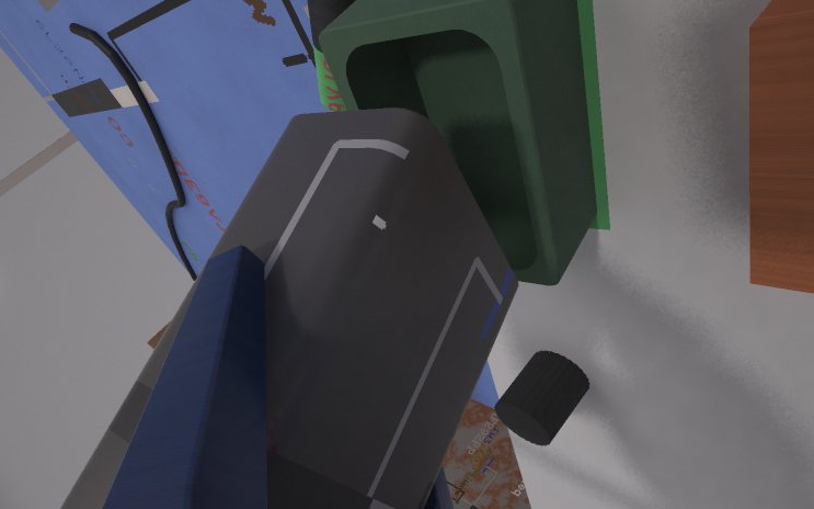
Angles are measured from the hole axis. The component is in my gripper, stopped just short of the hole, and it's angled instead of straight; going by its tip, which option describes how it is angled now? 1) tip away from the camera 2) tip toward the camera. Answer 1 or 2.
2

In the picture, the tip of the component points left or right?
left

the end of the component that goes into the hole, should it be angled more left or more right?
right

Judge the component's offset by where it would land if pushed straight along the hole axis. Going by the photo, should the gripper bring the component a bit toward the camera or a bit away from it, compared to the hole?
A bit away from the camera, 5 mm.

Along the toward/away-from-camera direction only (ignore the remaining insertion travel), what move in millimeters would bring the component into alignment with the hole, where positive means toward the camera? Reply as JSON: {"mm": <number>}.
{"mm": -5}
